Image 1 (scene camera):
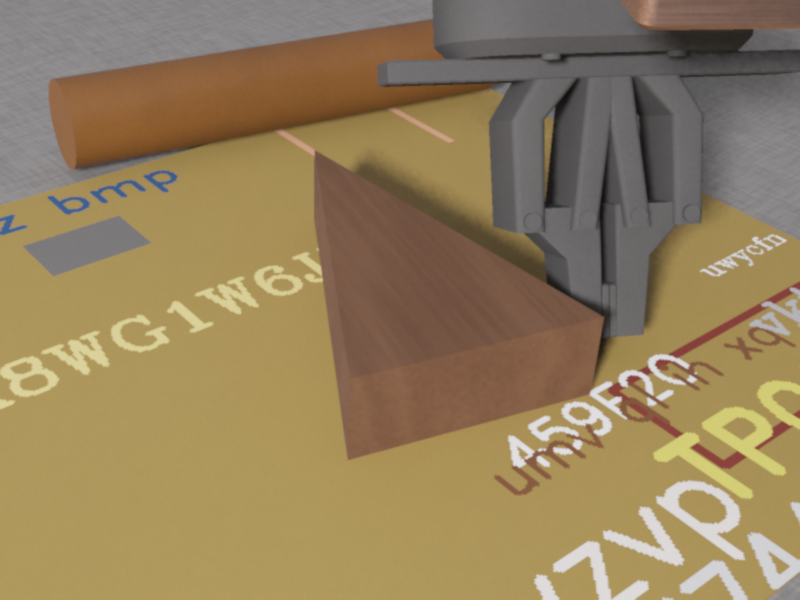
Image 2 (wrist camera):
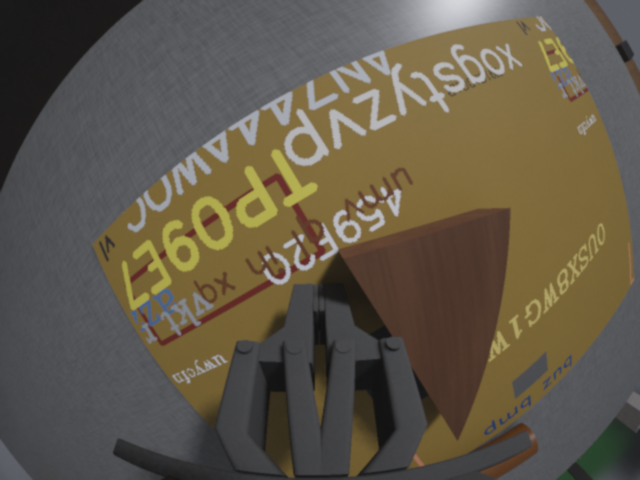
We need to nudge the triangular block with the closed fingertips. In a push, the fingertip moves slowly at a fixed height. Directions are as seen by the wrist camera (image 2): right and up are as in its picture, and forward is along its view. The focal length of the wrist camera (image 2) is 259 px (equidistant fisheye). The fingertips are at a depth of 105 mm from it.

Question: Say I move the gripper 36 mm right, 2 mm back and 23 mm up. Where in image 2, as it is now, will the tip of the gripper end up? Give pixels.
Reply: (406, 248)

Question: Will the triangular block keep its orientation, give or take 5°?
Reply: No.

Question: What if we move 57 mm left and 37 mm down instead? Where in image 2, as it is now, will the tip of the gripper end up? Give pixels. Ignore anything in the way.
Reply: (201, 370)

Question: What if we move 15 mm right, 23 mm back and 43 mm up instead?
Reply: (365, 187)

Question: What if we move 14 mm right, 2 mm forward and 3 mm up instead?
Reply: (351, 295)
